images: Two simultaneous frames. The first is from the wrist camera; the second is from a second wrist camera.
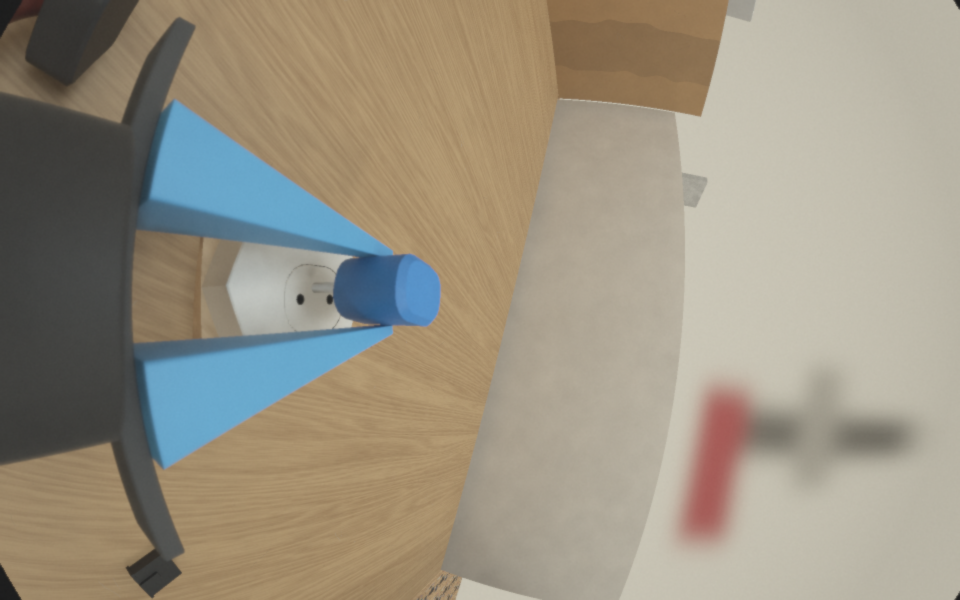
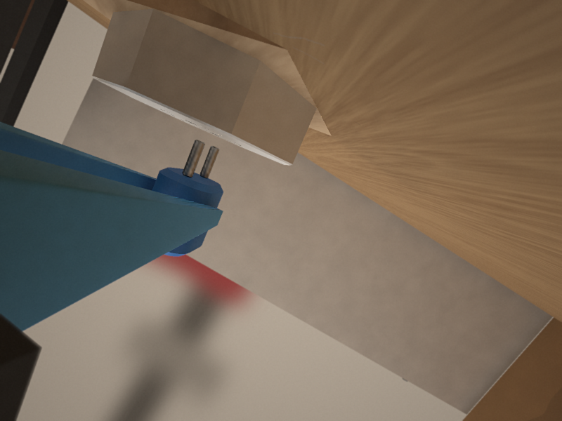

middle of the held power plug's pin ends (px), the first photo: [328, 292]
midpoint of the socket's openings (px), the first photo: [315, 299]
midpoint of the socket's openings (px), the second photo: [203, 128]
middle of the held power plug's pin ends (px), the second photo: [208, 144]
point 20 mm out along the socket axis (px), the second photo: [187, 171]
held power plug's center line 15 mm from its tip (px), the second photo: [196, 175]
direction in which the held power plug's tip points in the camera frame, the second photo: [0.40, -0.91, -0.12]
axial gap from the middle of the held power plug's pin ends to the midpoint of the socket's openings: 0.0052 m
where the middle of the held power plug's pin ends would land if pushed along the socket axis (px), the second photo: [212, 133]
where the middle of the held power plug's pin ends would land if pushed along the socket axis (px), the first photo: [320, 293]
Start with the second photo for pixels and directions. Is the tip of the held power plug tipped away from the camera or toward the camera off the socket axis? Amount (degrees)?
0 degrees
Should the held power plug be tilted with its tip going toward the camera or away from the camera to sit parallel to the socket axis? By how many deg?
0 degrees
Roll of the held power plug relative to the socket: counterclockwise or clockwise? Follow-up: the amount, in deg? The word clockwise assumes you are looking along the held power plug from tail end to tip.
12 degrees clockwise
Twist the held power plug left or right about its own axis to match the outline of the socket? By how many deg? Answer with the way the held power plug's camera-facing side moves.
12 degrees left
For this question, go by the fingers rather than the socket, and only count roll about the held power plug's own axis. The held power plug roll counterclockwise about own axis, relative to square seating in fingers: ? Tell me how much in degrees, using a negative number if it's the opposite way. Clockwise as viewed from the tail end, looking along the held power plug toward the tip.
-12
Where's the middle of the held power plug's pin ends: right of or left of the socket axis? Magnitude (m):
0.0042 m right
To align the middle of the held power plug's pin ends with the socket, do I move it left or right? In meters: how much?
0.0042 m left
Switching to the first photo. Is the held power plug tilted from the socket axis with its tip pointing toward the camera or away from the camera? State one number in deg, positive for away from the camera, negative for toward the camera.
0
